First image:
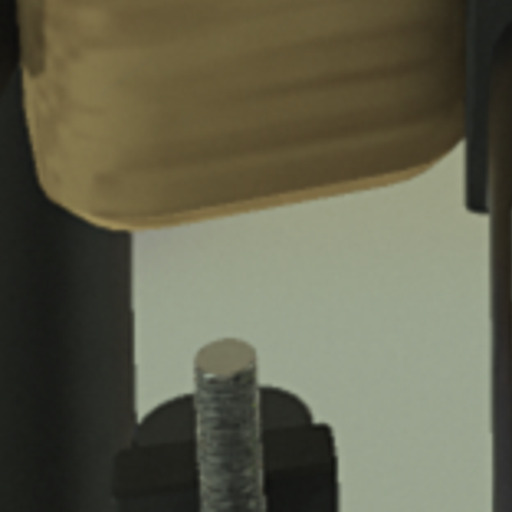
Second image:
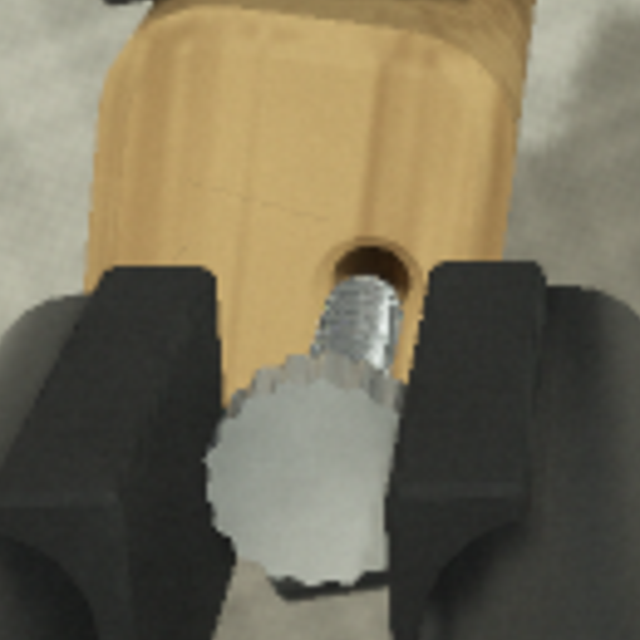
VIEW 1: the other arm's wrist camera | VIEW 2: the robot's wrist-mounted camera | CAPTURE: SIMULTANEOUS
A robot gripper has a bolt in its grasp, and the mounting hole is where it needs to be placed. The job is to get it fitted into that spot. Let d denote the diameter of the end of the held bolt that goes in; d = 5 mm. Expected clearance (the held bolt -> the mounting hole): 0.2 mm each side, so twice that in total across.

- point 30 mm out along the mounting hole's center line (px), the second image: (315, 496)
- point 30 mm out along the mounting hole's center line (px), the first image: (292, 501)
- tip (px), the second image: (363, 311)
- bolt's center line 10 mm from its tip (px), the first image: (230, 467)
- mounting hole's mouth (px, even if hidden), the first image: (278, 163)

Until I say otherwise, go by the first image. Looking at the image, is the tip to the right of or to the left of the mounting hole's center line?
left

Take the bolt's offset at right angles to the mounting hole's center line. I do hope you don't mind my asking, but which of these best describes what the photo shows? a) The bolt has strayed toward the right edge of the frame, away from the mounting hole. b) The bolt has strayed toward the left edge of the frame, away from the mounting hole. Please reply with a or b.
b
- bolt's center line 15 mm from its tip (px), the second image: (334, 418)
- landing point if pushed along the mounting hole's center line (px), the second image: (386, 222)
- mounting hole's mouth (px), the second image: (369, 289)
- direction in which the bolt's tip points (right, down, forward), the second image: [-0.01, -0.28, 0.96]
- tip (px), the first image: (225, 355)
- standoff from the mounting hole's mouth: 15 mm

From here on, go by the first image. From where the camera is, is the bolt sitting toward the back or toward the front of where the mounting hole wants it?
front
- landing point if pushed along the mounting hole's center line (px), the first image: (216, 179)
